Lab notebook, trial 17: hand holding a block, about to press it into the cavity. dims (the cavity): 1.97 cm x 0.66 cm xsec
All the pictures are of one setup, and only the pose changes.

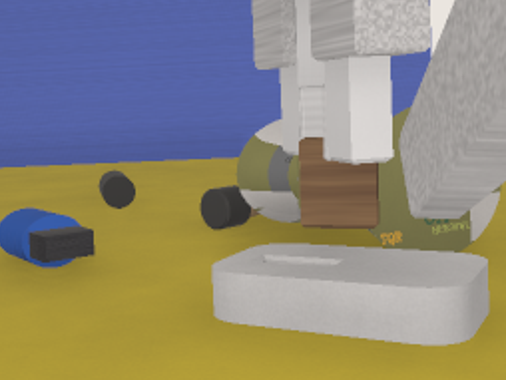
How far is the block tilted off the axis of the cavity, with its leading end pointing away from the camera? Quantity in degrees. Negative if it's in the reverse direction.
-1
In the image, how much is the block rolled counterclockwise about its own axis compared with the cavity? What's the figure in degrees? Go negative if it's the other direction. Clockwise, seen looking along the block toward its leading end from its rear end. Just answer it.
12
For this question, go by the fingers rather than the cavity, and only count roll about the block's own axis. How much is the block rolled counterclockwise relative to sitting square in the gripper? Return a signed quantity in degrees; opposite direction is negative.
-32
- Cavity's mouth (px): [296, 260]

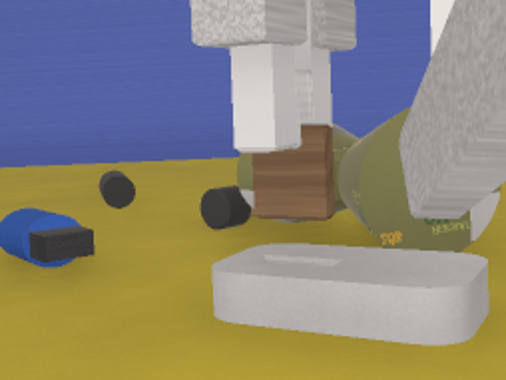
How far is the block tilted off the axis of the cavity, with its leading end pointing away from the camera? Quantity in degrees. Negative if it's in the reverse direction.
0
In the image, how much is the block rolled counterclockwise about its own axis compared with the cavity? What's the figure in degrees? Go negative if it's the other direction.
0
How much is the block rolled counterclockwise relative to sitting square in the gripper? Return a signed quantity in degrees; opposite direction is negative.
0
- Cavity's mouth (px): [296, 260]

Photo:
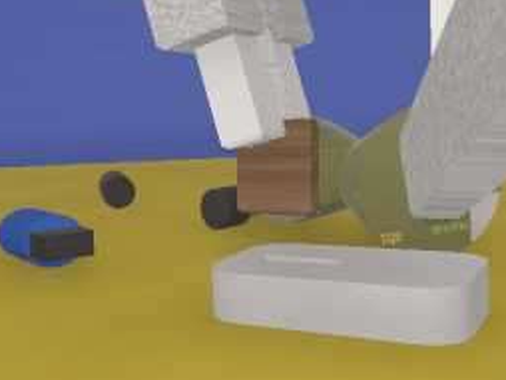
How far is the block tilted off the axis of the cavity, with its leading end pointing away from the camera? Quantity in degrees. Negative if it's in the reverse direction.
-1
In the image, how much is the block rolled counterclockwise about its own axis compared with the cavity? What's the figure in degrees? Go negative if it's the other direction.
2
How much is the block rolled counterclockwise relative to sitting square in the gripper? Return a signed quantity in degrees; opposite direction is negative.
-2
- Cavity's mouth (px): [296, 260]

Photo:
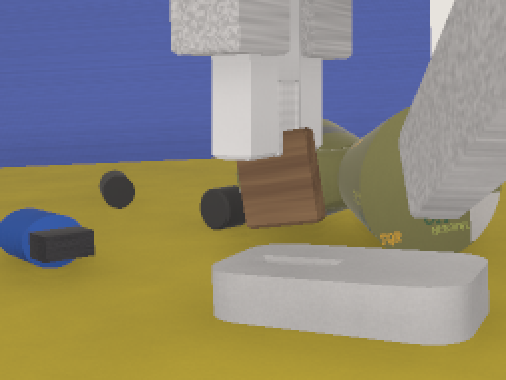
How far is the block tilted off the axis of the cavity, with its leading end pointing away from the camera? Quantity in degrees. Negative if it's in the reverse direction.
-2
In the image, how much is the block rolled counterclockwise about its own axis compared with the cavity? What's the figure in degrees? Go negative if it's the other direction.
0
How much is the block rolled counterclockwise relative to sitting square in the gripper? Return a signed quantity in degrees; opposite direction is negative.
4
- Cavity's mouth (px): [296, 260]

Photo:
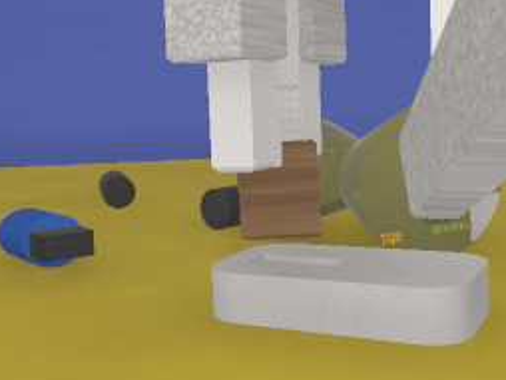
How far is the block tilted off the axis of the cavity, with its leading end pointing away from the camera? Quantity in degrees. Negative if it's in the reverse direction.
-3
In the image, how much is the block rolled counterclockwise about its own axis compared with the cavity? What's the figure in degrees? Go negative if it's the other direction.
23
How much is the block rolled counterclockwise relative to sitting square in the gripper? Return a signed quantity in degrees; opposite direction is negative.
23
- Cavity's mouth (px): [296, 260]

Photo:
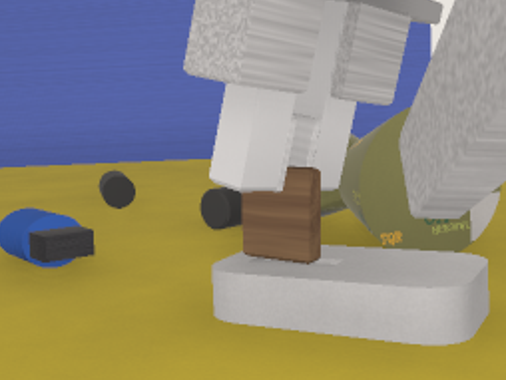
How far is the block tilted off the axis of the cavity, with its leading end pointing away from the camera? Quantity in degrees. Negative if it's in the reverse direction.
2
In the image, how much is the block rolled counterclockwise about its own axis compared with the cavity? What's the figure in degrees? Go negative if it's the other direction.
-7
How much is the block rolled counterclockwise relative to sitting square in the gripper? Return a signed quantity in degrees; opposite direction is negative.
9
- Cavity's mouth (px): [296, 260]

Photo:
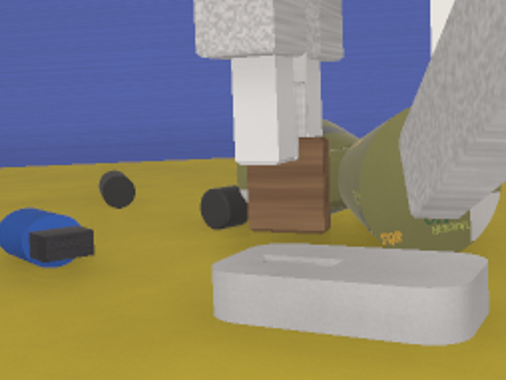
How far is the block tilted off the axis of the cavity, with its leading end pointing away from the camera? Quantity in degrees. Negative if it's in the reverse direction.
0
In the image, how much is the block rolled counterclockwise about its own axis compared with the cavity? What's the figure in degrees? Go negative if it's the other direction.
6
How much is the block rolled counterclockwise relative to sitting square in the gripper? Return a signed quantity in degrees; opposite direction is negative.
0
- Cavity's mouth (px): [296, 260]

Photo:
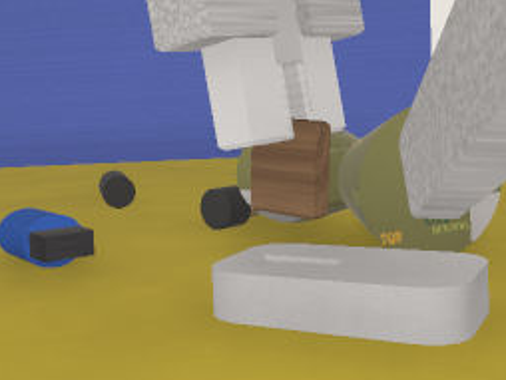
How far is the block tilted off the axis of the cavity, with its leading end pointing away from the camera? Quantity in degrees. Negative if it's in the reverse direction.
4
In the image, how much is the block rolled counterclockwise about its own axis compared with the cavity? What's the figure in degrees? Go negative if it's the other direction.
-14
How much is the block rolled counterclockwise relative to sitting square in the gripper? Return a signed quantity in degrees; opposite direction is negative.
0
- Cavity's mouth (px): [296, 260]
